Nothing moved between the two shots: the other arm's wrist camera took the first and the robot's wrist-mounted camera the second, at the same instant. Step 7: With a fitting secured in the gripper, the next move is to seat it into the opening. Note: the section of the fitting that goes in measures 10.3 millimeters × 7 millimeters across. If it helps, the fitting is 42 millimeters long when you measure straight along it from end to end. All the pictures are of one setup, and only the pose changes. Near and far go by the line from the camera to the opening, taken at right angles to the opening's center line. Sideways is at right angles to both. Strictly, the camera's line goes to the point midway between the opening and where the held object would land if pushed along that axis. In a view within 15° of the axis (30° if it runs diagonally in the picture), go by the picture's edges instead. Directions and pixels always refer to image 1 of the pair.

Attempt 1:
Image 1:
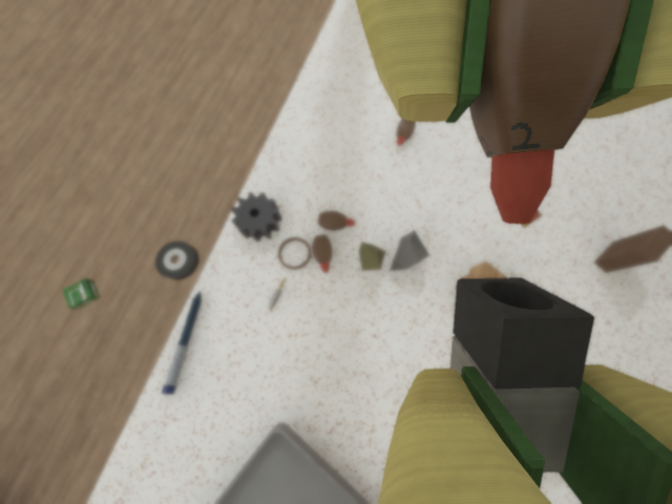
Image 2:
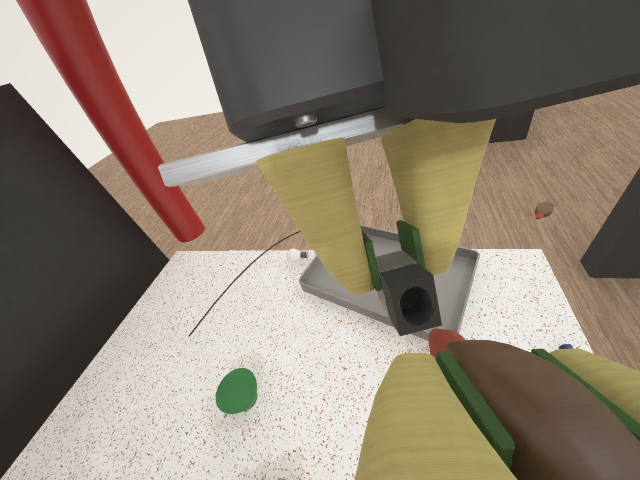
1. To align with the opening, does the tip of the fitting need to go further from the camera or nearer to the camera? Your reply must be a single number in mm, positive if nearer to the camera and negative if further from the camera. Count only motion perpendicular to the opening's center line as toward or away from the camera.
2.1
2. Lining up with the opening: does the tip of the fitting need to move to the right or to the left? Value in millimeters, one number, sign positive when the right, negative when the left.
1.1
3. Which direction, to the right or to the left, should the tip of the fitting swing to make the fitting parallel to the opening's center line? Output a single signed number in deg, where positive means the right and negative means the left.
-3
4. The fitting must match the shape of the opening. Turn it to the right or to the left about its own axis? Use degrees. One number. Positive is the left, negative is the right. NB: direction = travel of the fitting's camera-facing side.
-13

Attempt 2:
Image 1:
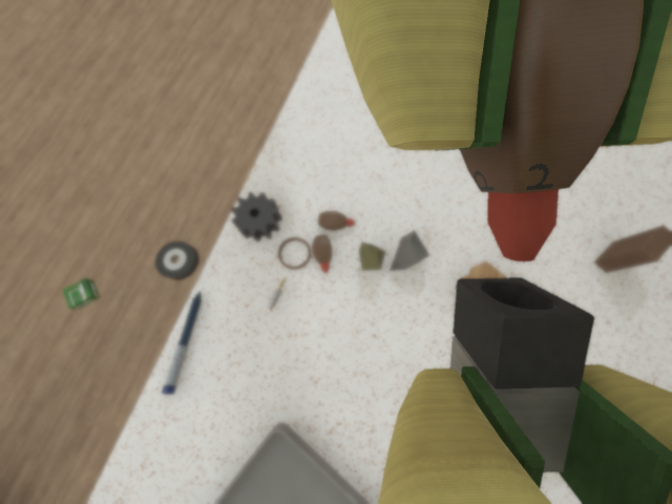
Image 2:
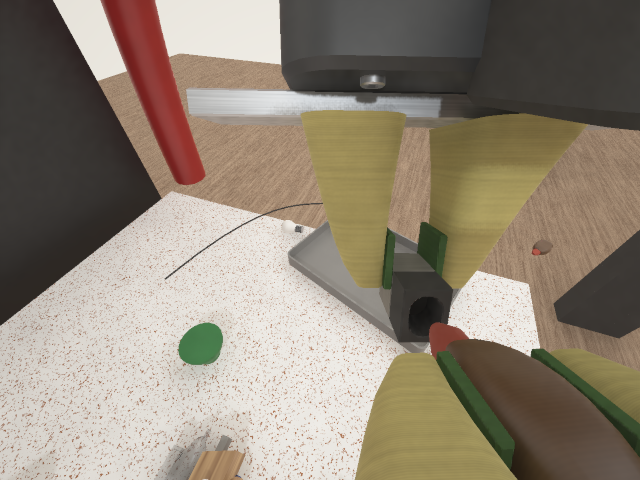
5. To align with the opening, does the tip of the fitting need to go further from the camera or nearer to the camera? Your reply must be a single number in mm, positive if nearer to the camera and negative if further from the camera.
-0.3
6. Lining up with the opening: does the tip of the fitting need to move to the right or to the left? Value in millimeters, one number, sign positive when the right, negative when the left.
0.2
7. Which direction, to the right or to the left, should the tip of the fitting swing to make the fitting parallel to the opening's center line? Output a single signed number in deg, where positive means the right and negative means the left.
-5
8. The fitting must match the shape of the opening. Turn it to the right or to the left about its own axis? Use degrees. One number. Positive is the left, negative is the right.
2
